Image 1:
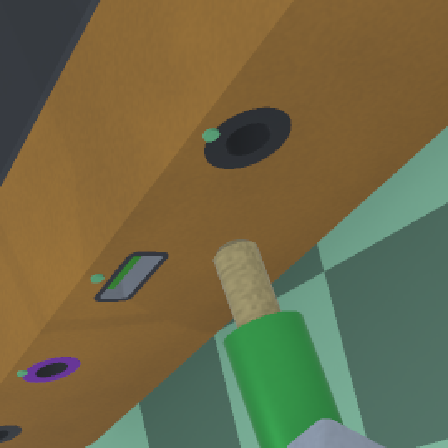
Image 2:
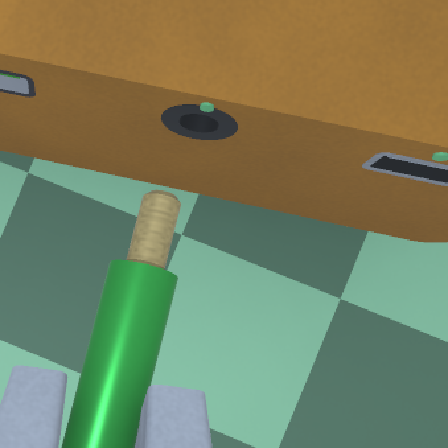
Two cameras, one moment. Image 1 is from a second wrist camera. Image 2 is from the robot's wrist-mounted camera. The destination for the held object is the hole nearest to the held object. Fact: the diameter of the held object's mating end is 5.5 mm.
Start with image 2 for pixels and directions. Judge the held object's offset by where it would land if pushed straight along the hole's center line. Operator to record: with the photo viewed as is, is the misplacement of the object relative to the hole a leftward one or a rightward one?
Leftward
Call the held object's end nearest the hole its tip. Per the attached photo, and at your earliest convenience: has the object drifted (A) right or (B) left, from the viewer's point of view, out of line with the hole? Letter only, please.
B
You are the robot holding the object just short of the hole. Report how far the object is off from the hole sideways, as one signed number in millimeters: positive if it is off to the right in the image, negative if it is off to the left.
-2.6 mm
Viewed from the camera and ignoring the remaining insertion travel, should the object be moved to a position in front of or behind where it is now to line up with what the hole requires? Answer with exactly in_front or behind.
behind
